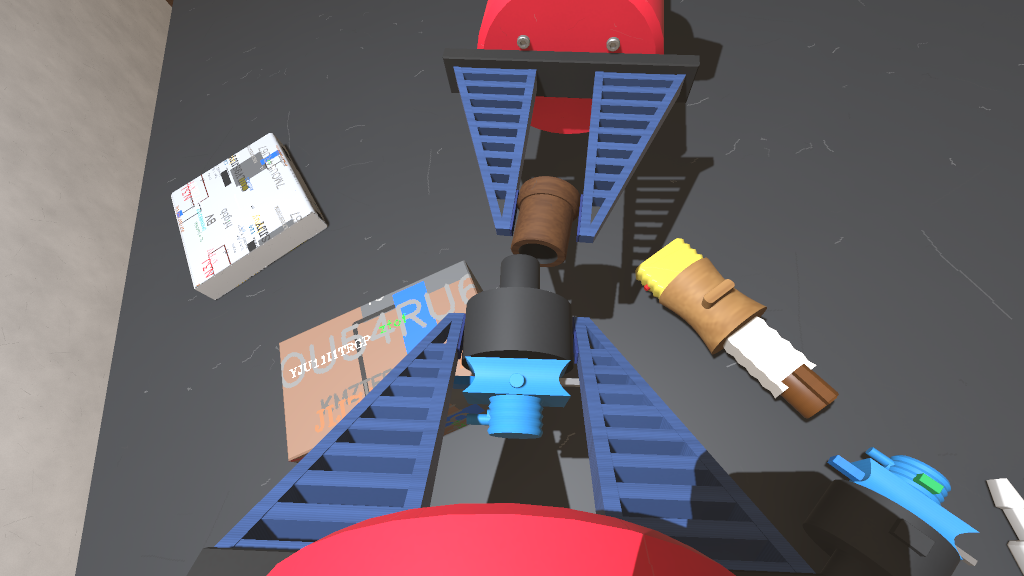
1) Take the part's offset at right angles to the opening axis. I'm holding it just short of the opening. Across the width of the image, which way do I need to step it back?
To the right.

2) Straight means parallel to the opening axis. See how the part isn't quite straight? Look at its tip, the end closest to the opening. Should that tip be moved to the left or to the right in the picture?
Right

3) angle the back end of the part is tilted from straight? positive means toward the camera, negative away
+2°

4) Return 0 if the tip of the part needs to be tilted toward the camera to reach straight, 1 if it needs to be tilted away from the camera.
0

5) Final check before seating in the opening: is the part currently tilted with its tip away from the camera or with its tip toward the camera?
It is tilted with its tip 2° away from the camera.
